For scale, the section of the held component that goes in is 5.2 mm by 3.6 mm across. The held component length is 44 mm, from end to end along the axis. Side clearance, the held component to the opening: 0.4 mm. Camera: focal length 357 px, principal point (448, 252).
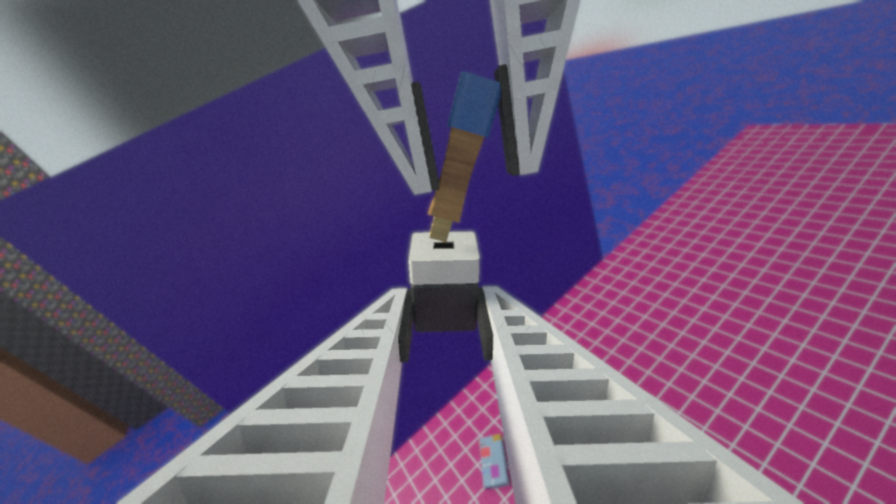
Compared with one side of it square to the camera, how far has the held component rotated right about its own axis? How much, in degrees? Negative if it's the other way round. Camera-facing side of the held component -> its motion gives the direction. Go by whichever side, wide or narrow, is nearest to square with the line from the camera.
+4
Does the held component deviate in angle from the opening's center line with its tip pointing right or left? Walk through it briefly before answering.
Tip at (437, 238)
30 mm back along its center line: (466, 135)
If it were straight, that would be at (434, 133)
The difference has a component of 32.8 px right
At about 3.81 px/mm, that's 32.8 / 3.81 = 8.6 mm
Its tail end leans asin(8.6 / 30) = 17° that way, so its tip points left
=> Left
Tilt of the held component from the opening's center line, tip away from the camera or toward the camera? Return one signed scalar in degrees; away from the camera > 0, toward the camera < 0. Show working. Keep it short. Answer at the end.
If it were straight, the held component would be seen about 64° from end-on
It's seen about 74° from end-on
Its tail end leans 74 - 64 = 10° away from the camera, so its tip points toward the camera
=> -10
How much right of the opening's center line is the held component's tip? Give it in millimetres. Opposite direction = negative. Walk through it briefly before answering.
Tip at (437, 238), opening at (443, 245)
Gap along the axis ≈ 3.5 mm
Pushed straight in, it lands at (438, 249)
Its miss has a component of 5.8 px left
Scale that way ≈ 3.31 px/mm
Offset = 5.8 / 3.31 = 1.8 mm
=> -1.8
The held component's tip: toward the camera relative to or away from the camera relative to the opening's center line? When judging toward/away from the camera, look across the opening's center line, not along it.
Toward
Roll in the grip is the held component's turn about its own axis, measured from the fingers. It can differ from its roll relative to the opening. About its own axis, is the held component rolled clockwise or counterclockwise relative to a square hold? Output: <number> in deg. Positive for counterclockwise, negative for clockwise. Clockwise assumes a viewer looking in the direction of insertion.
0
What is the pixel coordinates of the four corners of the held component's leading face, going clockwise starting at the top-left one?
(429, 234), (446, 239), (446, 242), (428, 238)
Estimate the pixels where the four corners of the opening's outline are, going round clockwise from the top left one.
(434, 242), (453, 241), (453, 248), (433, 248)
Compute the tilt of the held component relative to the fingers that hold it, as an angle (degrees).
26
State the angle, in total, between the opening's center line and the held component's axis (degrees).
19
